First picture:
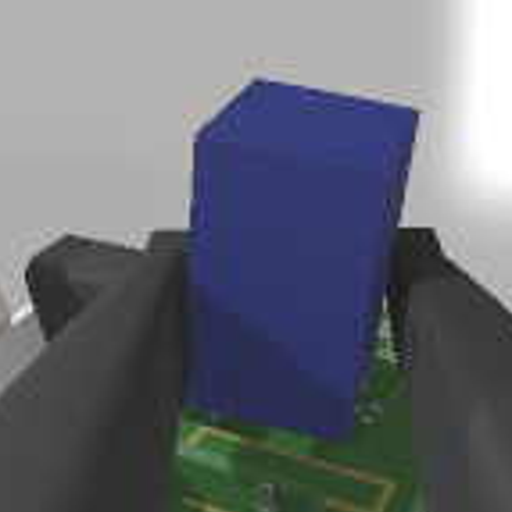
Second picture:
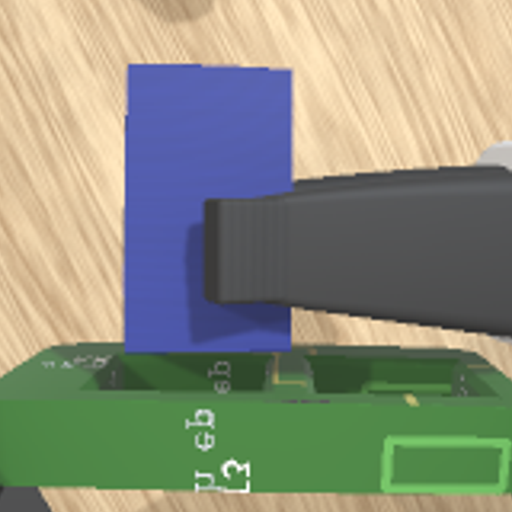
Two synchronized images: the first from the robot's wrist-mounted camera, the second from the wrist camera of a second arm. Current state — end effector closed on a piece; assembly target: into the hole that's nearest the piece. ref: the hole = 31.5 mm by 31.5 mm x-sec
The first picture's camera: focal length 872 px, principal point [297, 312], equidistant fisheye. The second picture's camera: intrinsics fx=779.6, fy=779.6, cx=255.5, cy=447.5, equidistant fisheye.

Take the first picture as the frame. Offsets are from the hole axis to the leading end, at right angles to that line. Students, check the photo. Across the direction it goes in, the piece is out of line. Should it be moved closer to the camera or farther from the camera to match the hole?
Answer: Farther
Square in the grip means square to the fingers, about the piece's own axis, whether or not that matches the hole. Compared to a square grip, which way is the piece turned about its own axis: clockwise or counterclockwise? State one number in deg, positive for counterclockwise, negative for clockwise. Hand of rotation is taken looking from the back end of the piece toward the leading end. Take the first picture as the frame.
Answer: -15.6
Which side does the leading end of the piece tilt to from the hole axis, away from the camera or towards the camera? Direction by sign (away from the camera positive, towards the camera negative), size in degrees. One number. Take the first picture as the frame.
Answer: 3.1
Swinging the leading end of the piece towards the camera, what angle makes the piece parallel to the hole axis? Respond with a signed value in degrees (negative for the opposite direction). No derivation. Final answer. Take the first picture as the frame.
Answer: 3.1
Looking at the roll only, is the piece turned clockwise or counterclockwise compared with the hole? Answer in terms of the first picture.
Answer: counterclockwise
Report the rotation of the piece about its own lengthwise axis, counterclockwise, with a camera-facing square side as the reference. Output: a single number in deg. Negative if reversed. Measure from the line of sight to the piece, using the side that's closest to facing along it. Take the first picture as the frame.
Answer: -11.4
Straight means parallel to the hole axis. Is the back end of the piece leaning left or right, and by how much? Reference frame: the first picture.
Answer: Right, 6.5°
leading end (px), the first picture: [283, 376]
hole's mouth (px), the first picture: [298, 390]
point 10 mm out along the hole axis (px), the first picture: [298, 347]
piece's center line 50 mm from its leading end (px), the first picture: [315, 129]
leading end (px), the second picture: [200, 347]
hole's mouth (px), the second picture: [185, 370]
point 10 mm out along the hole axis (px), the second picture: [184, 320]
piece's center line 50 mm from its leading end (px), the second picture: [202, 94]
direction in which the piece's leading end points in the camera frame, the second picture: [-0.01, 0.98, 0.18]
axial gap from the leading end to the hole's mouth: 5 mm
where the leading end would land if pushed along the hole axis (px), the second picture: [200, 372]
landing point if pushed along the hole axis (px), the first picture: [284, 397]
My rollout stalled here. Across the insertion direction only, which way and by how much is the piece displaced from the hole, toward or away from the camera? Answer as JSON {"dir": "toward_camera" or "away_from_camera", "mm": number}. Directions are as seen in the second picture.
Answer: {"dir": "toward_camera", "mm": 2}
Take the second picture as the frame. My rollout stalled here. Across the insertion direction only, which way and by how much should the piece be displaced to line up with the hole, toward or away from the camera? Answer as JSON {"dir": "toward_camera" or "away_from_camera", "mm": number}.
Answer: {"dir": "away_from_camera", "mm": 2}
